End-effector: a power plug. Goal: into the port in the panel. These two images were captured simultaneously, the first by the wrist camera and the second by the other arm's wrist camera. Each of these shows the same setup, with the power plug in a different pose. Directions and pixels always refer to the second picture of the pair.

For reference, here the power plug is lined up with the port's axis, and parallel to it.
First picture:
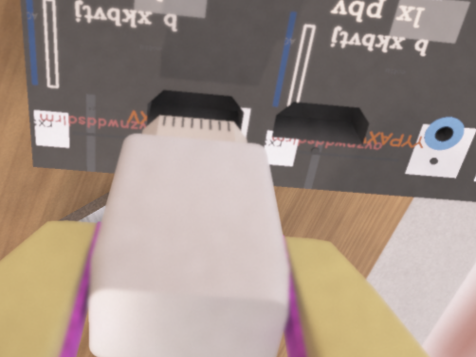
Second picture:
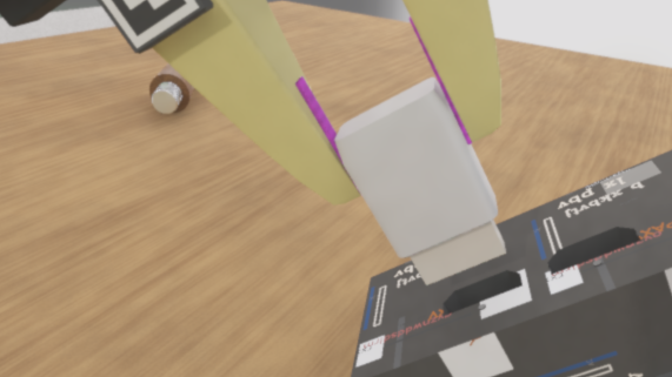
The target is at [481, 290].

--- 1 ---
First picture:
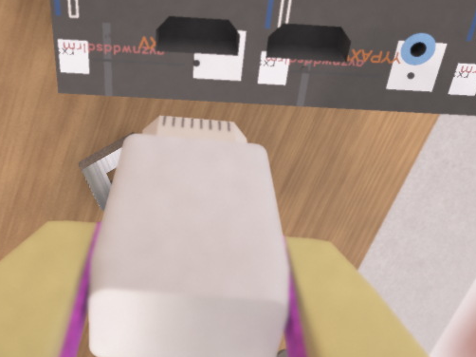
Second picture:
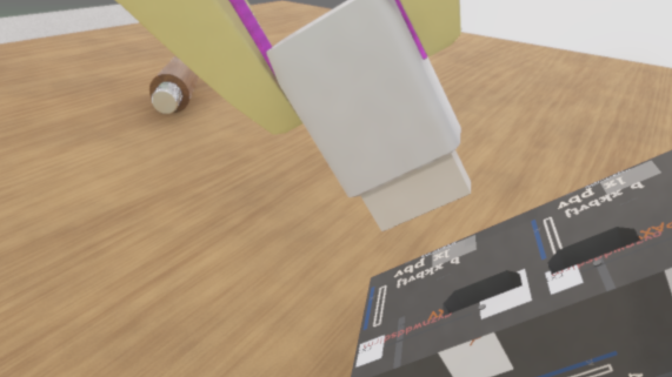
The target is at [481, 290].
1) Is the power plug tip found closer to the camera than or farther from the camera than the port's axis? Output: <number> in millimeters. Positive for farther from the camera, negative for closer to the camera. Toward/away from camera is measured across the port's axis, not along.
-9.7
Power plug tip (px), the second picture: [426, 204]
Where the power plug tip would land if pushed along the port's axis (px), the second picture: [484, 311]
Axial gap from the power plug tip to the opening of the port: 33.0 mm

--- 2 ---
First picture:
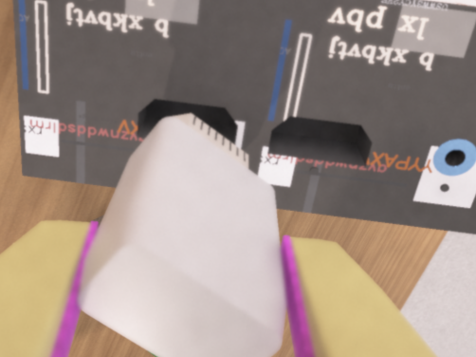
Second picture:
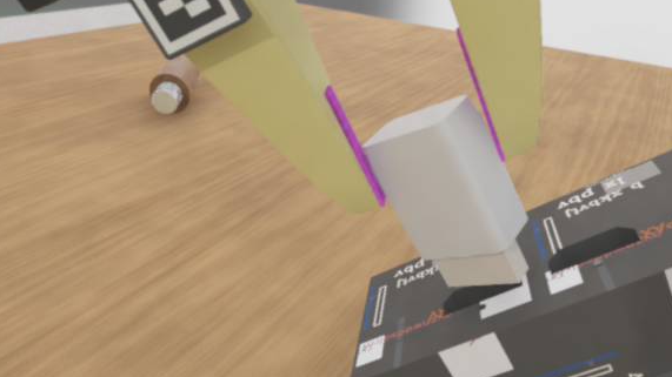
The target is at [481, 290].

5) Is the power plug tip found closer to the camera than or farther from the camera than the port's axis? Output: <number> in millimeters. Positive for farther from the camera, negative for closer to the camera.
-3.6
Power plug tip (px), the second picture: [490, 273]
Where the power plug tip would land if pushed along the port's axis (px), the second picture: [498, 289]
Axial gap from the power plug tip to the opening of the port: 5.4 mm

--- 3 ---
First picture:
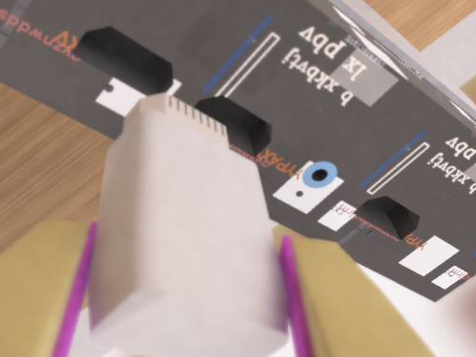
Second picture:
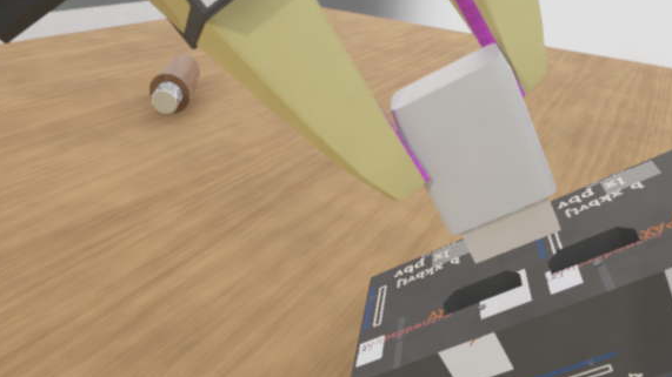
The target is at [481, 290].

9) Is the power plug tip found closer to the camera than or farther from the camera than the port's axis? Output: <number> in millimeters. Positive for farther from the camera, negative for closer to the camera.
-2.7
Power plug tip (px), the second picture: [515, 237]
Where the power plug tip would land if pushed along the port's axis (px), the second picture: [531, 272]
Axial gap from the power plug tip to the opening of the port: 11.2 mm

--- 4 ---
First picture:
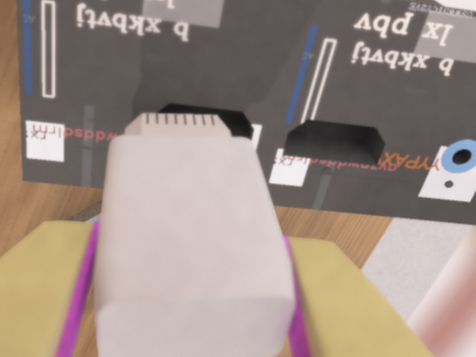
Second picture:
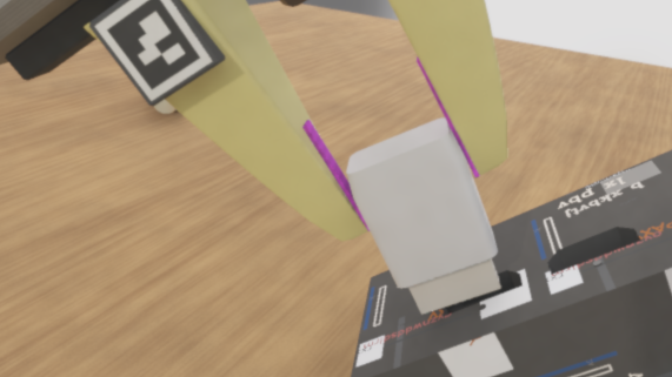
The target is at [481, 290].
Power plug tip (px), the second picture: [459, 292]
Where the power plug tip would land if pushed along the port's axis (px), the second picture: [463, 298]
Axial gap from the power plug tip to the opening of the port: 2.4 mm
